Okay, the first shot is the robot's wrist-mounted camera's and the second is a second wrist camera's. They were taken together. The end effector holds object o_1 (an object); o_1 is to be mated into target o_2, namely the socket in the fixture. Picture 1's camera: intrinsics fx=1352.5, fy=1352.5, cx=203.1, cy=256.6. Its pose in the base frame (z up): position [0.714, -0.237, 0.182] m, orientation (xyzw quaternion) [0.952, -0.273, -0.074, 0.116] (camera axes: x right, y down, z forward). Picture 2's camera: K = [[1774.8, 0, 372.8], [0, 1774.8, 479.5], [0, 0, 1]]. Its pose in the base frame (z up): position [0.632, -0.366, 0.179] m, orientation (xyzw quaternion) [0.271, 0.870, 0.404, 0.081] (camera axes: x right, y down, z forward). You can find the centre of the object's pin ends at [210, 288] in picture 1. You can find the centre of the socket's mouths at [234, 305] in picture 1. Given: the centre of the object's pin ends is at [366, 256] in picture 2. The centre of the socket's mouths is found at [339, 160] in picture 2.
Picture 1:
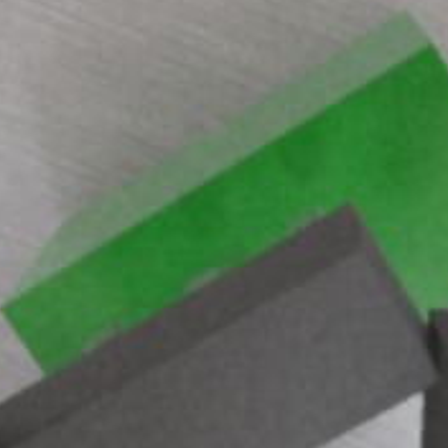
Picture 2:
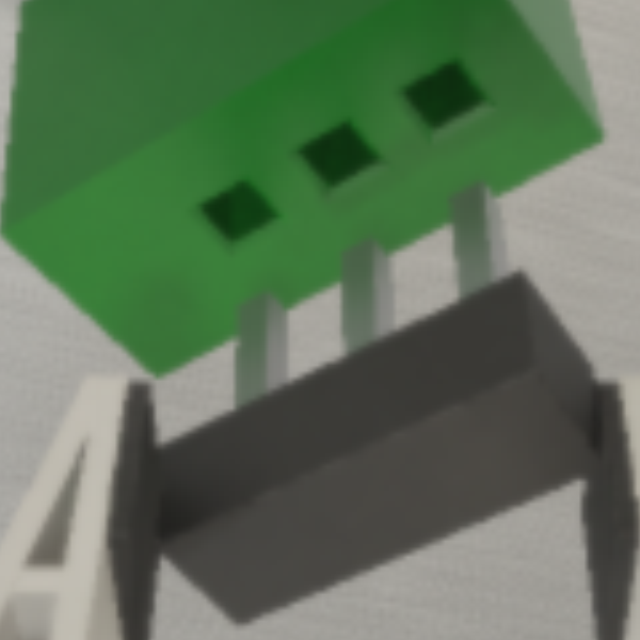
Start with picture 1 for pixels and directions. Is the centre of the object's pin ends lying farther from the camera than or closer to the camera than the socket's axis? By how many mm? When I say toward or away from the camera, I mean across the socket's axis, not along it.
4.1 mm closer

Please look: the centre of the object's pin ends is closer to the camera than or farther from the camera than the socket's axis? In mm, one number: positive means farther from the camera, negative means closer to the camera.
-4.1

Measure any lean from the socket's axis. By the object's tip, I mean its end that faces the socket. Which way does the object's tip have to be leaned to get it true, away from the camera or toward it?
Away

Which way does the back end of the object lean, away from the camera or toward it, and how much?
Away from the camera, 2 degrees.

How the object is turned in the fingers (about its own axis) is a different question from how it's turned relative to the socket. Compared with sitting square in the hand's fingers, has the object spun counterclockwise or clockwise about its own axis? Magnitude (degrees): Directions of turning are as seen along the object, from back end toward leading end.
32° counterclockwise

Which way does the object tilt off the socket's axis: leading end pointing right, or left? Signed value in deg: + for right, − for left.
-3

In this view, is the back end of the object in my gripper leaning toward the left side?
No
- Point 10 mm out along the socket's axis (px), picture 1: [228, 334]
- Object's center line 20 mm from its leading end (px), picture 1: [204, 362]
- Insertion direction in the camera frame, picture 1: [0.08, -0.26, 0.96]
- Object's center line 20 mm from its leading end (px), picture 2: [372, 399]
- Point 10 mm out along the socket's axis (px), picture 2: [345, 227]
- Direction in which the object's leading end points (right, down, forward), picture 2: [-0.03, -0.72, 0.70]
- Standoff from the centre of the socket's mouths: 9.1 mm
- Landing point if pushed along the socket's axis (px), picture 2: [359, 196]
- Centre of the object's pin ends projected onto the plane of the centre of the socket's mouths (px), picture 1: [216, 264]
